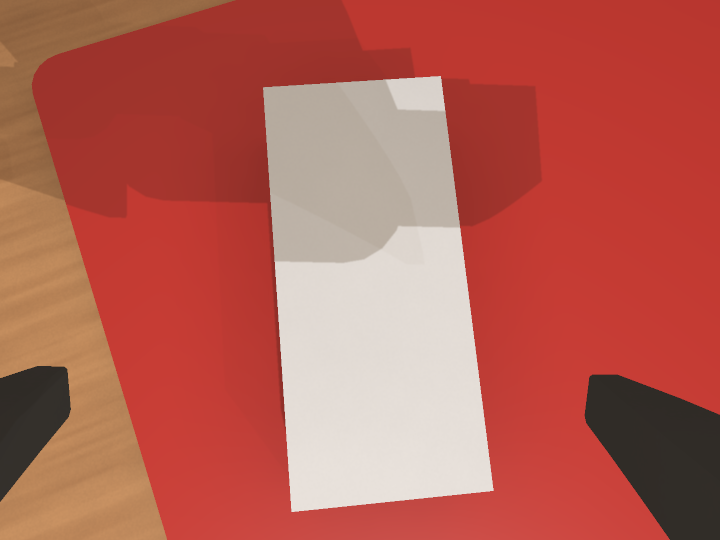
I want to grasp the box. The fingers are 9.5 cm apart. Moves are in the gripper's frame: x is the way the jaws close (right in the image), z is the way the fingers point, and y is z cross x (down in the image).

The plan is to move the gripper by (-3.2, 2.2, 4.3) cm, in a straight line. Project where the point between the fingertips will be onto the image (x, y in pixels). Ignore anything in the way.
(206, 397)

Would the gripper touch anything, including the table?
Yes.
